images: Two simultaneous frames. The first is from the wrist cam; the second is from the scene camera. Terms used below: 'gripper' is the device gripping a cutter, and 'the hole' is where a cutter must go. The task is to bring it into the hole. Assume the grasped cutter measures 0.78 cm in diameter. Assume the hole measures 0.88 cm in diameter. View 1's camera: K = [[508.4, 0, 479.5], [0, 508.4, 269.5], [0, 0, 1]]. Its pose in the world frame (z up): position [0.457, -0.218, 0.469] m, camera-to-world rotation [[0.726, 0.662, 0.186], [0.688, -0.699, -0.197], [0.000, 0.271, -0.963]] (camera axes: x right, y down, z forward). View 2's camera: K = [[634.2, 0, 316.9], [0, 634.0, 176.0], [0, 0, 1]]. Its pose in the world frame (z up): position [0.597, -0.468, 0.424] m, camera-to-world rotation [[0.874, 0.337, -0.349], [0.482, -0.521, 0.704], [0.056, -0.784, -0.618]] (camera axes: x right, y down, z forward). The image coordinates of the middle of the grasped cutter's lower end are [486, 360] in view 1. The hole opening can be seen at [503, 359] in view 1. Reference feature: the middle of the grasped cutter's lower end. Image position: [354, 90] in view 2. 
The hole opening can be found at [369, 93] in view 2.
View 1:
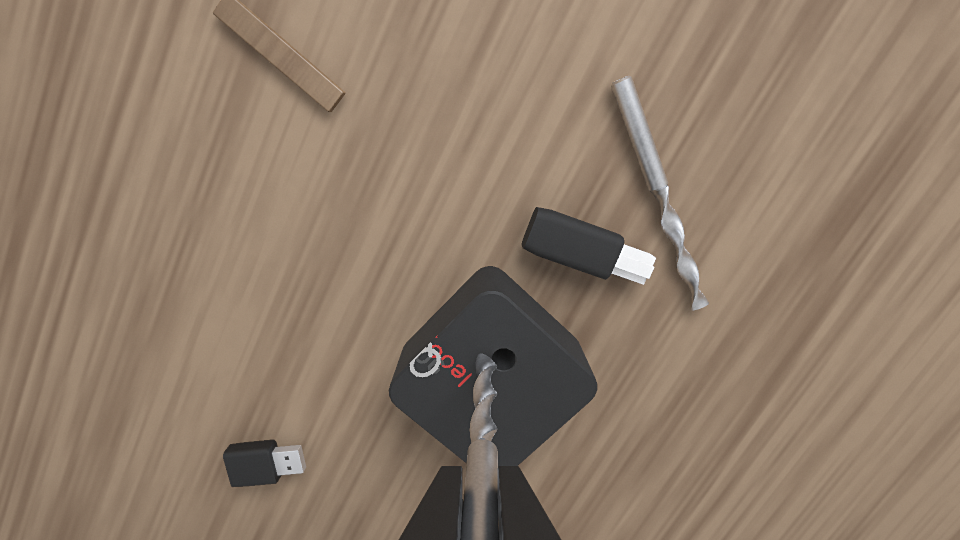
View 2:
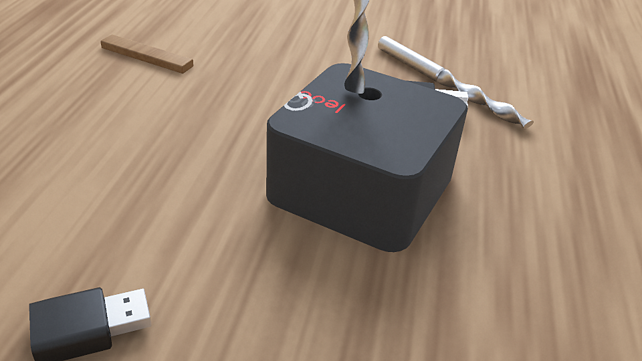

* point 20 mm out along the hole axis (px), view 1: [506, 387]
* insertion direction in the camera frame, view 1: [0.00, -0.27, 0.96]
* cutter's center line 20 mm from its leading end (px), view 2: [357, 41]
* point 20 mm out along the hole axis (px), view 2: [375, 46]
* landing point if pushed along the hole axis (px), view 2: [353, 94]
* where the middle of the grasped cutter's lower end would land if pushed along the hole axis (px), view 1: [486, 358]
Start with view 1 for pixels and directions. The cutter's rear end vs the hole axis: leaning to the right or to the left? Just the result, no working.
left
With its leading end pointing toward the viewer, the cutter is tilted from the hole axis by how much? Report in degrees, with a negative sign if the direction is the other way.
-1
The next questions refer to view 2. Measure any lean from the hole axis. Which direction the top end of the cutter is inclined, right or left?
It is inclined to the left.
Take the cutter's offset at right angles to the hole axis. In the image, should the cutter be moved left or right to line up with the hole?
Right
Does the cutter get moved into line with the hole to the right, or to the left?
right
